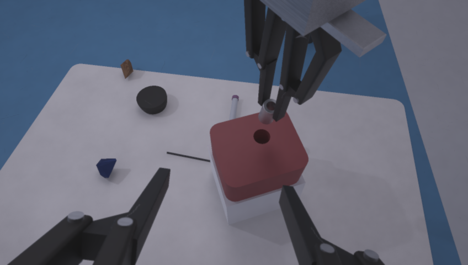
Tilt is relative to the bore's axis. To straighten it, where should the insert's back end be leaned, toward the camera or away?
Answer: It should be leaned away from the camera.

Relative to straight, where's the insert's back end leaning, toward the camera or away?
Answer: It's leaning toward the camera.

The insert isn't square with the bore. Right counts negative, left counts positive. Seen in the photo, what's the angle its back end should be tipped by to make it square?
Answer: 7°
